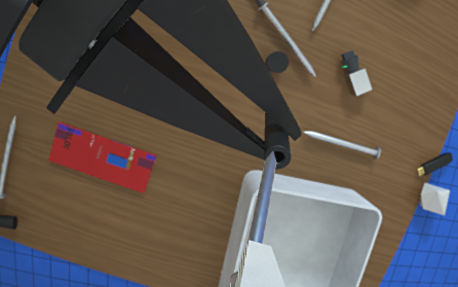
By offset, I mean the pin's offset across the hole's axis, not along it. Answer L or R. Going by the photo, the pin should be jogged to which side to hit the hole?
R
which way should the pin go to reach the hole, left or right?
right
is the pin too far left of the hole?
yes
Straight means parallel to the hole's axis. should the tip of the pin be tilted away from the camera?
yes
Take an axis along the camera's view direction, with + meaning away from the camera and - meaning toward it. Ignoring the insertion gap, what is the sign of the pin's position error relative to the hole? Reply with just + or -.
-
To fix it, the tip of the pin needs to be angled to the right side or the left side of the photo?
It needs to be angled to the left side.
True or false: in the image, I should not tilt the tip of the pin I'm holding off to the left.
False
